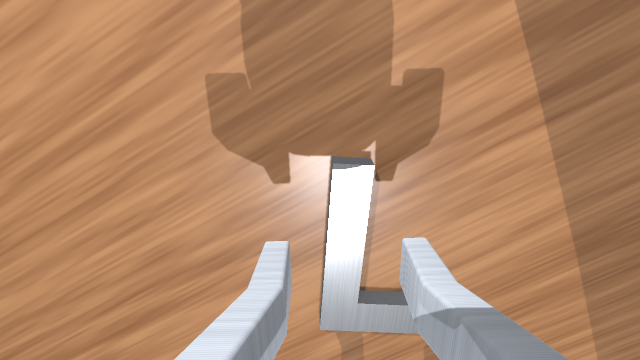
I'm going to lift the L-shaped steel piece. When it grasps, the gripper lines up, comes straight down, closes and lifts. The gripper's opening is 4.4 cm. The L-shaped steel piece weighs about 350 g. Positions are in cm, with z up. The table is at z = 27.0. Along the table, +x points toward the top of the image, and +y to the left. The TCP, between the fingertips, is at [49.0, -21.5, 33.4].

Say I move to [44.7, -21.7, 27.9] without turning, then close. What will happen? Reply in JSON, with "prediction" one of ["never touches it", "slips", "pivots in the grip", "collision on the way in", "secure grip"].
{"prediction": "secure grip"}
